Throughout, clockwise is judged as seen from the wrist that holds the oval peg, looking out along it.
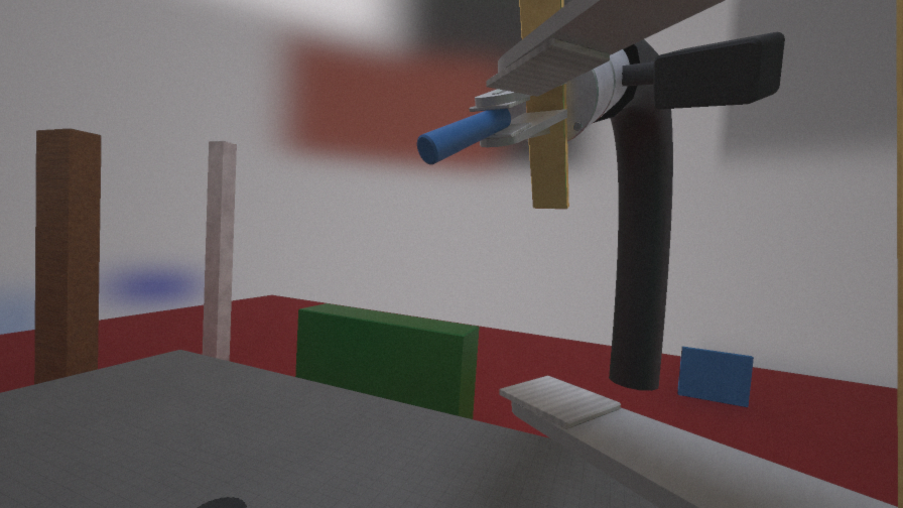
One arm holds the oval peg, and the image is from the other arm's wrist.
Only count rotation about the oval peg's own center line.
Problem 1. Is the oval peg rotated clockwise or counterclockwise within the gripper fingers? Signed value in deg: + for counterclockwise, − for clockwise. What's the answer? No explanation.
-16
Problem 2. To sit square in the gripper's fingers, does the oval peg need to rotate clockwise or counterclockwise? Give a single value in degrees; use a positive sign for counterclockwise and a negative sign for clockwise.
16
